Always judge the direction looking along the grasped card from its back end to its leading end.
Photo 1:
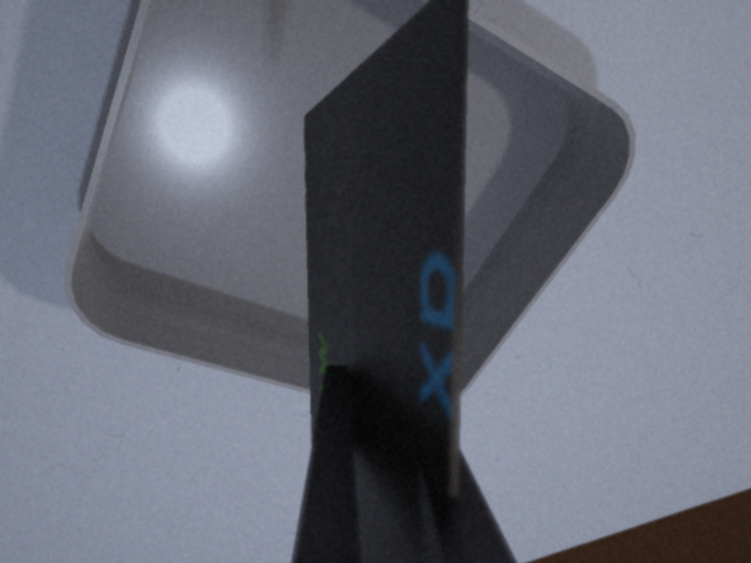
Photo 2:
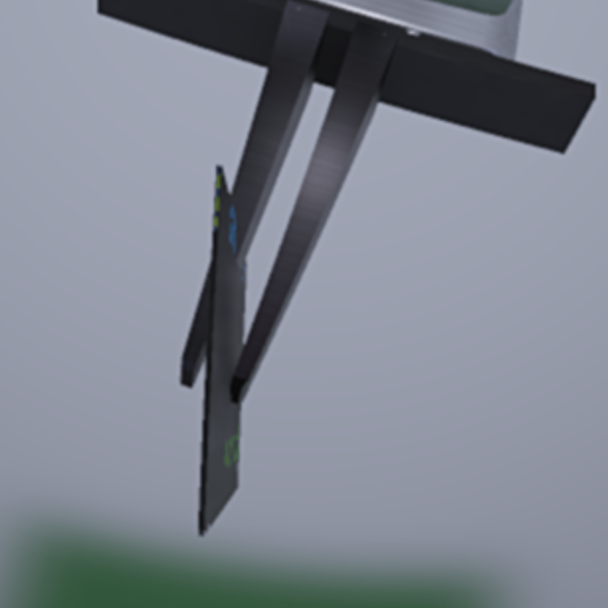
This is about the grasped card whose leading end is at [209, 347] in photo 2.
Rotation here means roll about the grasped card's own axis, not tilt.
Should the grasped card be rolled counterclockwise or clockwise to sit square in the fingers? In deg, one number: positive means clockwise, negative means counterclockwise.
-16
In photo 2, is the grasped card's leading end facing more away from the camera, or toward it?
Toward
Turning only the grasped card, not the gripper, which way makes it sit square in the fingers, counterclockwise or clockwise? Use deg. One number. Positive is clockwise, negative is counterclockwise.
-16
